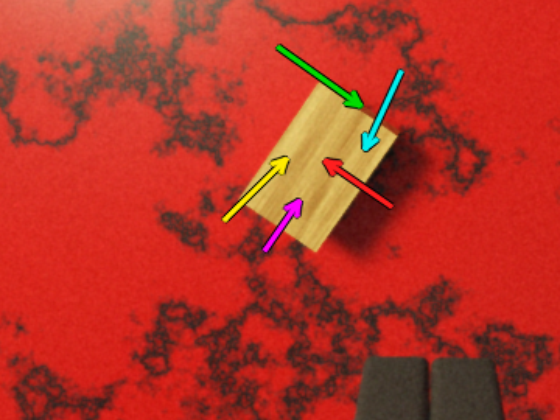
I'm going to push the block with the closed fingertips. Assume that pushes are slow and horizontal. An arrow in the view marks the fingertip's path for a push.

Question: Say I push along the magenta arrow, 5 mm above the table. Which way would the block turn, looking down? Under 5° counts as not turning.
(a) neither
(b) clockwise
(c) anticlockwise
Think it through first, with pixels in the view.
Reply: The push goes from [265, 249] to [298, 201].
In the view, it goes mostly up.
The center of mass is at [322, 164]. Projected to the push's height, it's at [326, 161].
The push's line passes through the center of mass.
Pushing up, through the center of mass, slides it with almost no turn.
Answer: a
